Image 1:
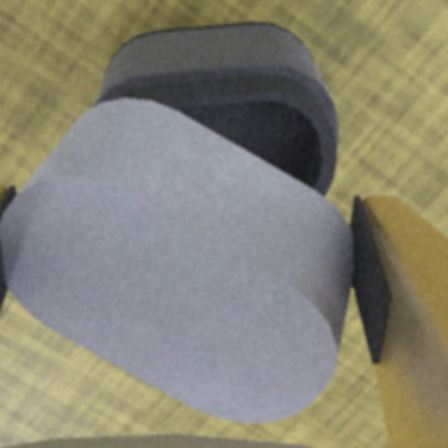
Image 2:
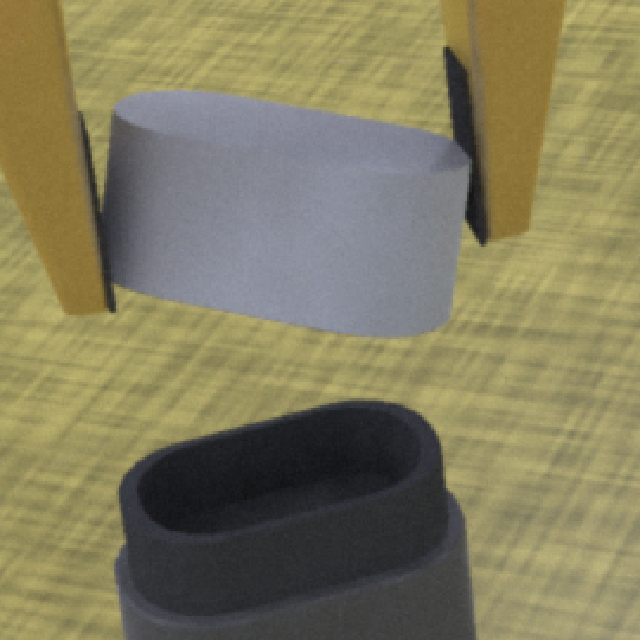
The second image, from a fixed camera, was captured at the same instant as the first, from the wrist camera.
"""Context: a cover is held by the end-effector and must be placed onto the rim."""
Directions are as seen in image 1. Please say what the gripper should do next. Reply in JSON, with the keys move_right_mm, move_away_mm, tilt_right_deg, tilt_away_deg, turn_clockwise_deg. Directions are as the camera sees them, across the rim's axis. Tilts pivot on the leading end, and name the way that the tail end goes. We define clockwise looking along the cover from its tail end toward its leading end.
{"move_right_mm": 2.1, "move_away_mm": 3.5, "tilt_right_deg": 16, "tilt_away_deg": -10, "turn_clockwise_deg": -32}
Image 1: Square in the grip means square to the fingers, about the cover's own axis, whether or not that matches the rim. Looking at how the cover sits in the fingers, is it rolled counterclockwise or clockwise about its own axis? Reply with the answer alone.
clockwise
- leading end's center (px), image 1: [204, 217]
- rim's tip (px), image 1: [213, 164]
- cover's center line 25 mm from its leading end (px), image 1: [164, 304]
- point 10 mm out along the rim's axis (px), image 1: [214, 181]
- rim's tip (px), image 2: [279, 469]
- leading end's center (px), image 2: [273, 288]
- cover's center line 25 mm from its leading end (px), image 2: [291, 137]
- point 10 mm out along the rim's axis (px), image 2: [272, 418]
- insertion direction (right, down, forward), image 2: [0.11, 0.90, 0.41]
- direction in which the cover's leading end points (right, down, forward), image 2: [-0.11, 0.97, 0.20]
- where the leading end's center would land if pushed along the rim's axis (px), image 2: [297, 477]
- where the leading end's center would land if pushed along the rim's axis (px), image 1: [203, 150]
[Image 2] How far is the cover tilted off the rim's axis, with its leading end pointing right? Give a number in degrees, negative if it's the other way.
-14
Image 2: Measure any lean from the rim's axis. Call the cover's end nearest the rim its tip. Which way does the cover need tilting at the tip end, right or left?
Right
